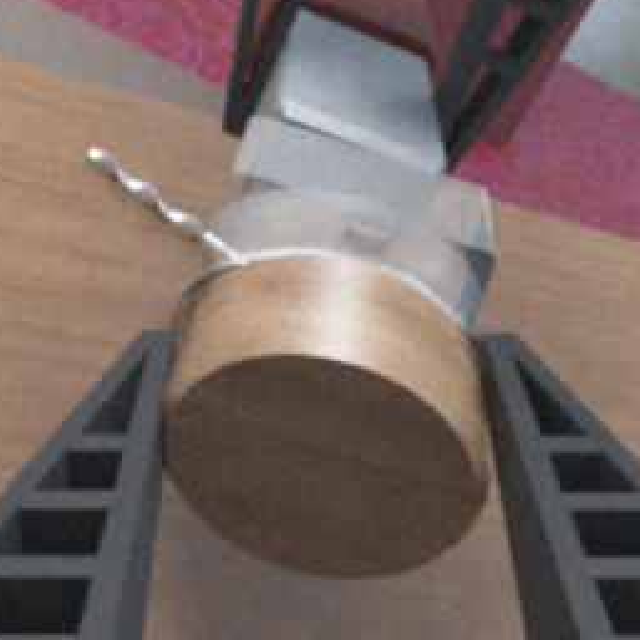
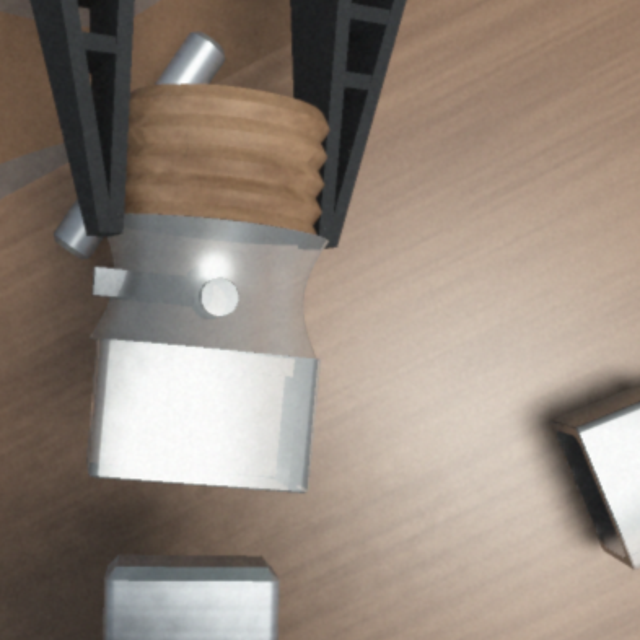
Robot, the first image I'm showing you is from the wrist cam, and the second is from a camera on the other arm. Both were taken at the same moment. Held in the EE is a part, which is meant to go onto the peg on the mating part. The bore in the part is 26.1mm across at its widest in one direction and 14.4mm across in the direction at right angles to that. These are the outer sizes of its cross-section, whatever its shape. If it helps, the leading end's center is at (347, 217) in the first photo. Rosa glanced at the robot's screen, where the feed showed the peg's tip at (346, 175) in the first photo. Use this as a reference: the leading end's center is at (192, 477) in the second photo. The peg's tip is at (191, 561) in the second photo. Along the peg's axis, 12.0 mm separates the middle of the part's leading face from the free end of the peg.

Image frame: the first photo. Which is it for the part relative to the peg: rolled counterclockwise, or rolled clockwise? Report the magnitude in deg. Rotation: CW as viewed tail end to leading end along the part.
Counterclockwise, 5°
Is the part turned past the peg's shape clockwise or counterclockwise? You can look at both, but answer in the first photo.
counterclockwise
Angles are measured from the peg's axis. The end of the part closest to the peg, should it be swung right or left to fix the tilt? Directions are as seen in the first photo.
It should be swung left.
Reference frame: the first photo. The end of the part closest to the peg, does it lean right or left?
It leans right.
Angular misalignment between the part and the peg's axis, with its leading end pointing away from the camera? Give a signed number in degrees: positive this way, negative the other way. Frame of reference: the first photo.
3
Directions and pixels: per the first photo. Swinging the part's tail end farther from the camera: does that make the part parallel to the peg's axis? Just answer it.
Yes
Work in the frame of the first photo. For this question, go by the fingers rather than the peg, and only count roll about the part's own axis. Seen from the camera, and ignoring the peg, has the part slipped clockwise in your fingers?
Yes
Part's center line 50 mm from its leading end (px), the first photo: (322, 452)
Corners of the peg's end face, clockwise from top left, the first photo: (284, 115), (435, 174), (406, 235), (256, 177)
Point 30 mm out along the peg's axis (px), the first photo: (350, 293)
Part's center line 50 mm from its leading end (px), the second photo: (224, 124)
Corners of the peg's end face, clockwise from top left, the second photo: (119, 554), (261, 555), (268, 567), (115, 566)
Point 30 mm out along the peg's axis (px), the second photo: (194, 350)
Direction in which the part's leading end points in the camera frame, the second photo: [-0.09, 1.00, 0.03]
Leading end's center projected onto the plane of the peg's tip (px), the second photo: (191, 561)
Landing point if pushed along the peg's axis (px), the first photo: (346, 175)
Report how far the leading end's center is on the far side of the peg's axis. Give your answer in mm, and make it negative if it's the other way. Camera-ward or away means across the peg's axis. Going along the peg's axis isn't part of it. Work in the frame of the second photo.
0
